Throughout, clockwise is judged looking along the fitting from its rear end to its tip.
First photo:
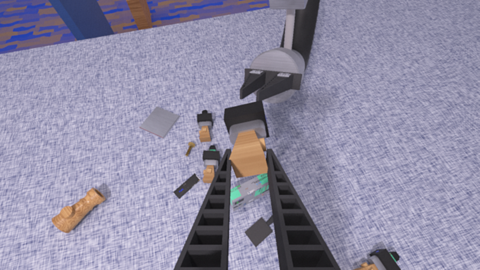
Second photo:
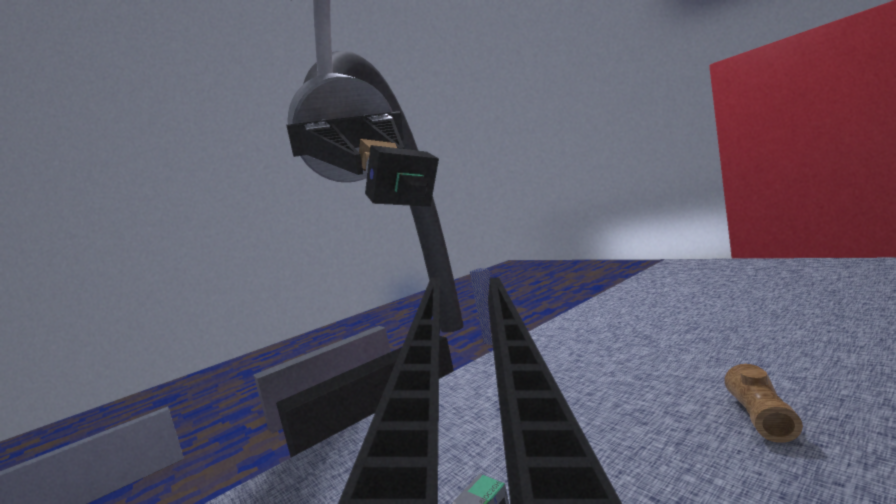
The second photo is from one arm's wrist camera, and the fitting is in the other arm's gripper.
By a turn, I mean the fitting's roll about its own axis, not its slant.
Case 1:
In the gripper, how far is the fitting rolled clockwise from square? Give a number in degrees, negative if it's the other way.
-15
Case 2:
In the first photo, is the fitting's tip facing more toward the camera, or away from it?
Away
